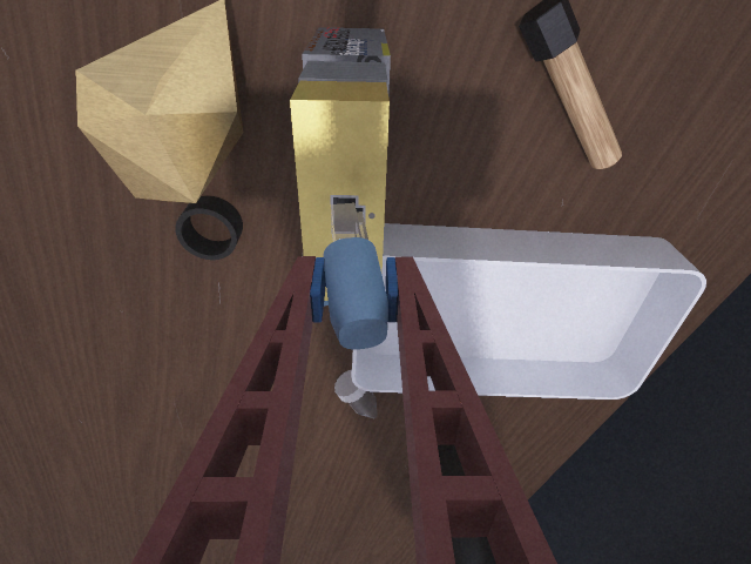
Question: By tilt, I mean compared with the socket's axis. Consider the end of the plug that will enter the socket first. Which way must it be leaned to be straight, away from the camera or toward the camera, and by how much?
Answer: Away from the camera, 11°
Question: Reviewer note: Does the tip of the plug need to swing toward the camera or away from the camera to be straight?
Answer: The tip needs to swing 11° away from the camera.
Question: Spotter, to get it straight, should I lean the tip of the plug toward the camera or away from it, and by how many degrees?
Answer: Away from the camera, 11°
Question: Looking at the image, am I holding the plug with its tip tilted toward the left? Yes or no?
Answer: Yes
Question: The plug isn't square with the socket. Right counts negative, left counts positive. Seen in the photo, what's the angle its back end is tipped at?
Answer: -10°
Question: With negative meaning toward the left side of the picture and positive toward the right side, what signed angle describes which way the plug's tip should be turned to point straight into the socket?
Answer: +10°
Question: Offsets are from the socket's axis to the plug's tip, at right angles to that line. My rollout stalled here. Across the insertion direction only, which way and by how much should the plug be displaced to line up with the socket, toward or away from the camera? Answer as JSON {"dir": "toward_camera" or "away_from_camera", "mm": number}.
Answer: {"dir": "away_from_camera", "mm": 5.0}
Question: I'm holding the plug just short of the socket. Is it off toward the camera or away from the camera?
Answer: It's off toward the camera.
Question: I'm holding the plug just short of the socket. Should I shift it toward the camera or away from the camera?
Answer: I should shift it away from the camera.
